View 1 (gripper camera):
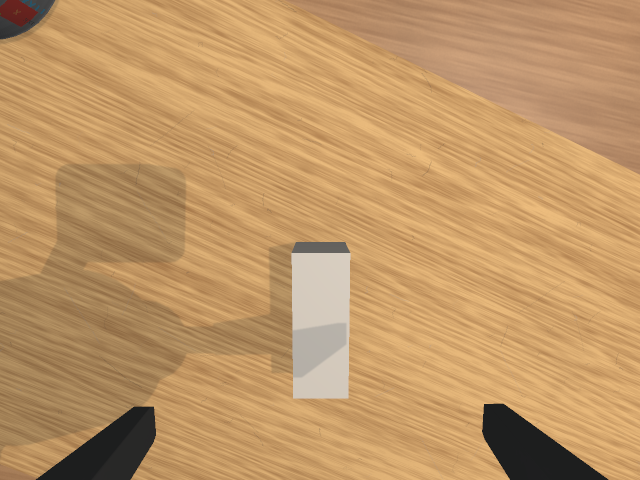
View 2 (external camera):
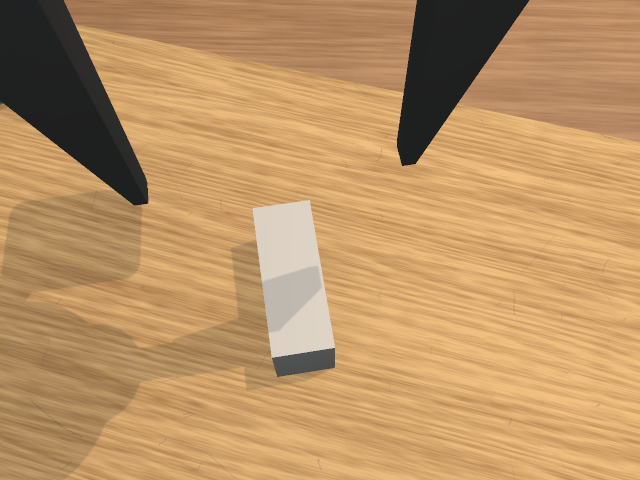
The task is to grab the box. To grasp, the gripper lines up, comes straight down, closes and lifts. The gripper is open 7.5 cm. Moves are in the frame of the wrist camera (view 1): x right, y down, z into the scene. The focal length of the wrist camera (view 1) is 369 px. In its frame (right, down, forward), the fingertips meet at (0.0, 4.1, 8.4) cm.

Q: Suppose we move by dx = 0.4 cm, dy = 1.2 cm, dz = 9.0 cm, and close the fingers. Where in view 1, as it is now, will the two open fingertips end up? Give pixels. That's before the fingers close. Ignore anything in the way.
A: (247, 354) and (406, 353)

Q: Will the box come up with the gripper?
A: Yes
